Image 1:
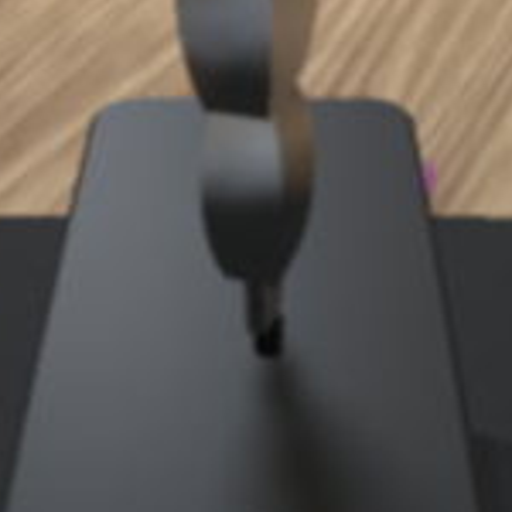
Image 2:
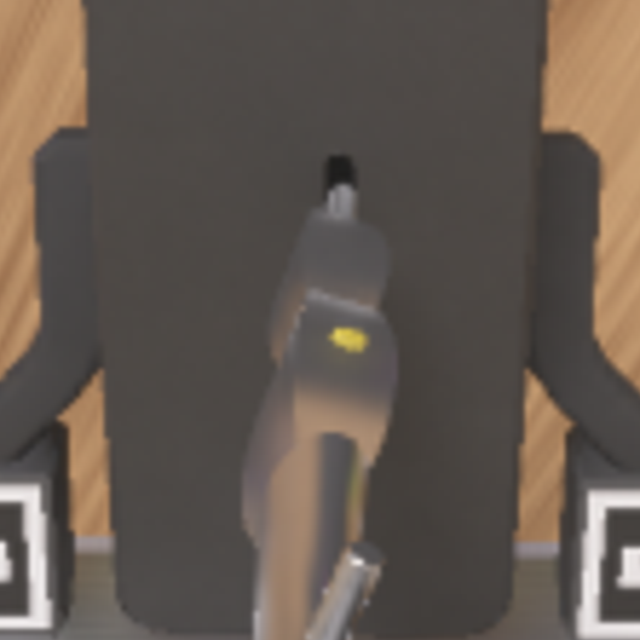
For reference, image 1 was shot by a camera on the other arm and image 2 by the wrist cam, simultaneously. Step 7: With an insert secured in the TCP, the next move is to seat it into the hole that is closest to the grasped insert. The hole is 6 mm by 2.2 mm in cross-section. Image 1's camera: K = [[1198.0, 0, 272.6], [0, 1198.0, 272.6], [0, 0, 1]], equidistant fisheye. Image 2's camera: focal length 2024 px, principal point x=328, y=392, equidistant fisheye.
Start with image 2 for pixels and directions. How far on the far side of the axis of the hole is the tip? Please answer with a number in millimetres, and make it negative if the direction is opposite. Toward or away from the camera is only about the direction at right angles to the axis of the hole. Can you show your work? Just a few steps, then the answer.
Image 2: tip at x=334, y=214, hole at x=339, y=190
Image 1: tip at x=264, y=315, hole at x=268, y=333
Let g be the gap along the axis, d the offset away from image 2's camera, and s the offset to the right in image 2
s ≈ -0.3 mm
In image 2 it looks 1.9 mm out along the axis: 0.43 g + 0.91 d = 1.9
In image 1 it looks 1.5 mm out along the axis: 0.76 g - 0.65 d - 0.01 s = 1.5
Solving: g = 2.7 mm, d = 0.8 mm
=> 0.8

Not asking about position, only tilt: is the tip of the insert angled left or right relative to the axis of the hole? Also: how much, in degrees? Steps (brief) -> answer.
Tip at x=334, y=214
50 mm back along its center line: x=305, y=592
If it were straight, that would be at x=328, y=591
The difference has a component of 22.3 px left
At about 17.24 px/mm, that's 22.3 / 17.24 = 1.3 mm
Its back end leans asin(1.3 / 50) = 1° that way, so its tip points right
=> right, 1°

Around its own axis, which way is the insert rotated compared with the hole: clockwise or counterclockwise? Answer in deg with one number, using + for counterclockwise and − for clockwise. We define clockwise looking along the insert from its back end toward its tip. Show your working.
Across its tip, its midline runs from x=323, y=210 to x=345, y=218
Matched to the hole, that would run from x=322, y=214 to x=346, y=214
So it's rolled about 19° clockwise
=> -19

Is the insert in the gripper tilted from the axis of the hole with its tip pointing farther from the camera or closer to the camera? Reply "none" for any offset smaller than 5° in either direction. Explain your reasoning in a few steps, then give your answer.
If it were straight, the insert would be seen about 26° from end-on
It's seen about 26° from end-on
Its back end leans 26 - 26 = 0°
=> none

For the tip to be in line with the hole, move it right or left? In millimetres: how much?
right, 0.3 mm

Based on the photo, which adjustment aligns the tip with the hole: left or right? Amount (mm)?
right, 0.3 mm
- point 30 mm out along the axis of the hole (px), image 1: x=267, y=10
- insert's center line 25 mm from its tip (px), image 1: x=253, y=45
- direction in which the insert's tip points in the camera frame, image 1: [0.03, 0.79, 0.61]
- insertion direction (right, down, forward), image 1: [0.00, 0.79, 0.61]
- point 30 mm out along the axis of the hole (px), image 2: x=336, y=381
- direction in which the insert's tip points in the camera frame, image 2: [0.04, -0.51, 0.86]
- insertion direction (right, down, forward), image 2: [0.01, -0.51, 0.86]
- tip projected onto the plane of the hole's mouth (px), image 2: x=334, y=200
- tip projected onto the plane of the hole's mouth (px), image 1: x=264, y=339
